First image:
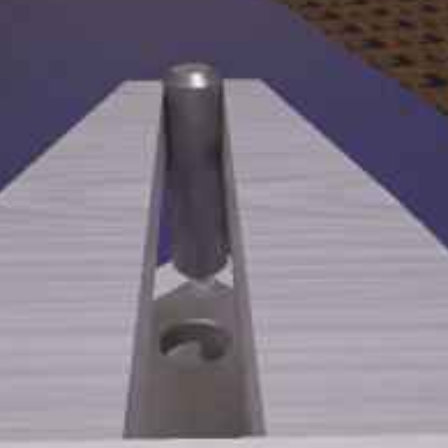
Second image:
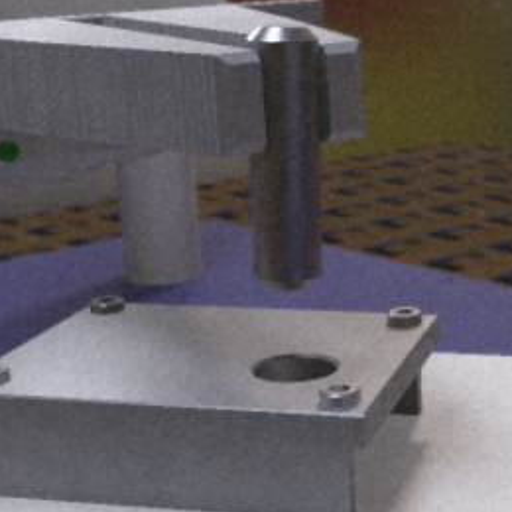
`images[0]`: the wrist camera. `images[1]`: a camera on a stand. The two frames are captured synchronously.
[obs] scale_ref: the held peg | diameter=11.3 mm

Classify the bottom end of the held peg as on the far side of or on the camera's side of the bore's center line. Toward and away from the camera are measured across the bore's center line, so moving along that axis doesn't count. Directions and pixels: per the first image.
far side
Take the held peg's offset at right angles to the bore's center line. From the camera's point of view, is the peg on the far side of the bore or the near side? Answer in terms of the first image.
The far side
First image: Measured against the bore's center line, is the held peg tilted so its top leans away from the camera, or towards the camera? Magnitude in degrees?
1 degree away
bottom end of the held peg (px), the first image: [200, 270]
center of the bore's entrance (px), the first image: [195, 340]
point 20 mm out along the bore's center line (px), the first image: [193, 253]
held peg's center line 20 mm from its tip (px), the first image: [196, 178]
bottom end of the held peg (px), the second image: [288, 284]
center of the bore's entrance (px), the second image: [295, 367]
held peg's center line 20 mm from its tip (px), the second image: [285, 165]
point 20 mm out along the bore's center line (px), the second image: [289, 252]
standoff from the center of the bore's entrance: 15 mm
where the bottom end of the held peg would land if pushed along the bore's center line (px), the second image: [292, 371]
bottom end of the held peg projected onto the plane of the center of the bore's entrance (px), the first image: [202, 335]
